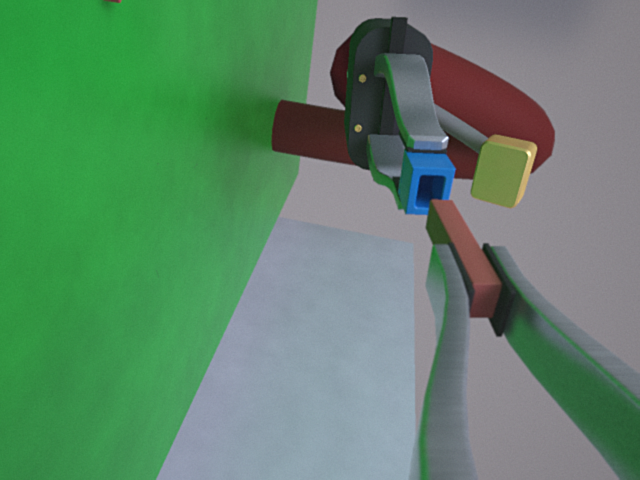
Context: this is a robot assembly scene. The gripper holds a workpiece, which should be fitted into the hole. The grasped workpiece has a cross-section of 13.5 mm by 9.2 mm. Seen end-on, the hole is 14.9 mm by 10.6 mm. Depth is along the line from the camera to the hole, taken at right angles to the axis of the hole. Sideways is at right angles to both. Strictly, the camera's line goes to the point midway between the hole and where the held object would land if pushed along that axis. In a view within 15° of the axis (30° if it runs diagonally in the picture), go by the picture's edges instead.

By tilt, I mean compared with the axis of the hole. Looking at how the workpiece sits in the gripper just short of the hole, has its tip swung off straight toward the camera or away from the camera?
Its tip has swung 3° toward the camera.
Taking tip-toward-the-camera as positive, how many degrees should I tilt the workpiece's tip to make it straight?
-3 degrees
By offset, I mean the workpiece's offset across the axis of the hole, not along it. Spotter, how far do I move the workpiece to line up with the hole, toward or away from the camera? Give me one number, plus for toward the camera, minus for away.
+4 mm
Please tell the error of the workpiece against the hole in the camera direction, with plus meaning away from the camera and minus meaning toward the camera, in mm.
+4 mm
